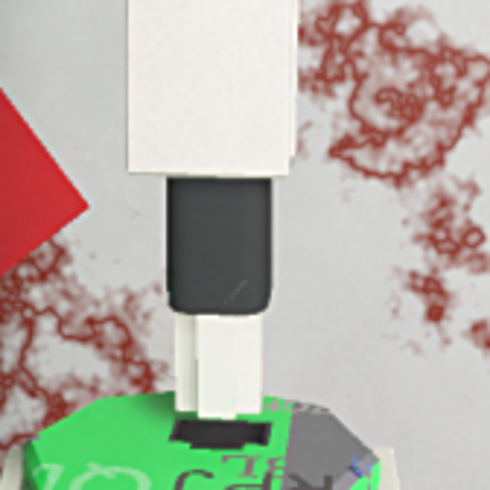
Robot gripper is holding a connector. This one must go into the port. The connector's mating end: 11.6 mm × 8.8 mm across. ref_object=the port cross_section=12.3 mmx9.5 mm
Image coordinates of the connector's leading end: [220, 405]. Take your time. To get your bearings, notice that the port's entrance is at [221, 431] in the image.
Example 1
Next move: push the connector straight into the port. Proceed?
Yes. It's lined up and straight, so guide it straight in.
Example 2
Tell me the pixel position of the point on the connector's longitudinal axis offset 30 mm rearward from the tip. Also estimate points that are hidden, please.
[220, 194]
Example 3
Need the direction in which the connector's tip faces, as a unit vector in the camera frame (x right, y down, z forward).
[0.00, 0.95, 0.30]
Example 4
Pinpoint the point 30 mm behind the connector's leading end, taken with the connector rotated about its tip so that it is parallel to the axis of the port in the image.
[220, 194]
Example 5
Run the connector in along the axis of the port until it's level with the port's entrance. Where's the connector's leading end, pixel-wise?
[220, 431]
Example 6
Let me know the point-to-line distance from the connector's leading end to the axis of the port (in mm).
0 mm
